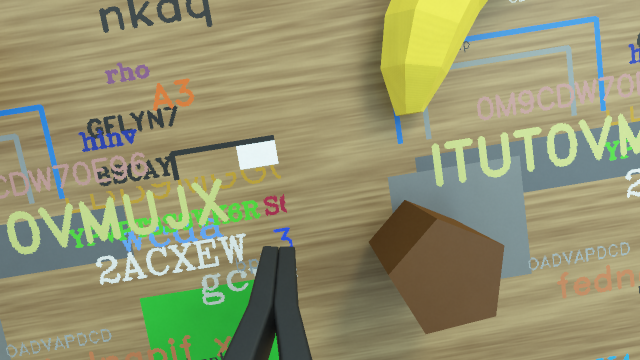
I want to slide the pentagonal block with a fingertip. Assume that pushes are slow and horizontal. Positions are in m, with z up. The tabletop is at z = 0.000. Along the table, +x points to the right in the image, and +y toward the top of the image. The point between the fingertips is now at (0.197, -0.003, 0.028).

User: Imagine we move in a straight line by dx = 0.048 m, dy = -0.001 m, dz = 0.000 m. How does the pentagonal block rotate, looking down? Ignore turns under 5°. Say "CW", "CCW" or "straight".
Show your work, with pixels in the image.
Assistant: The push goes from (279, 264) to (410, 265).
In the image, it goes mostly right.
The center of mass is at (430, 259). Projected to the push's height, it's at (436, 265).
The push's line passes through the center of mass.
Pushing right, through the center of mass, slides it with almost no turn.
Answer: straight

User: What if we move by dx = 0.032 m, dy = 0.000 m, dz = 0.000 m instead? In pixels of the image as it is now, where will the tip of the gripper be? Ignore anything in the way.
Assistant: (366, 263)

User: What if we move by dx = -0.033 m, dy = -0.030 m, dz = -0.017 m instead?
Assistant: (205, 322)

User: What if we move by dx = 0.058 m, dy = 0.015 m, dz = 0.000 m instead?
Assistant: (438, 222)

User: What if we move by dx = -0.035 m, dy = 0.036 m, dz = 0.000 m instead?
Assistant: (177, 166)
